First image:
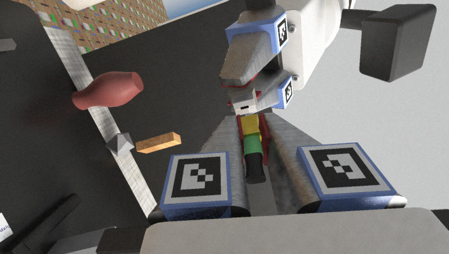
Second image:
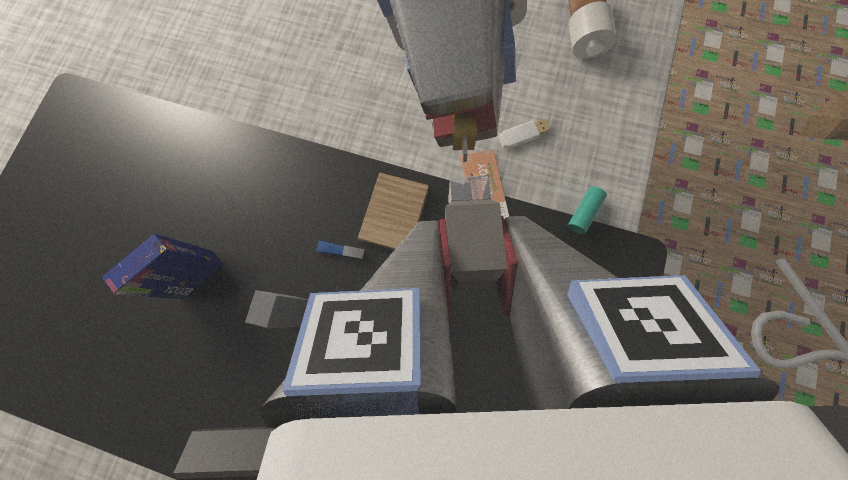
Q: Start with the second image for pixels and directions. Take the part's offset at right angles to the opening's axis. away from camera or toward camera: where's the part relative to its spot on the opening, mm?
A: toward camera, 1.6 mm
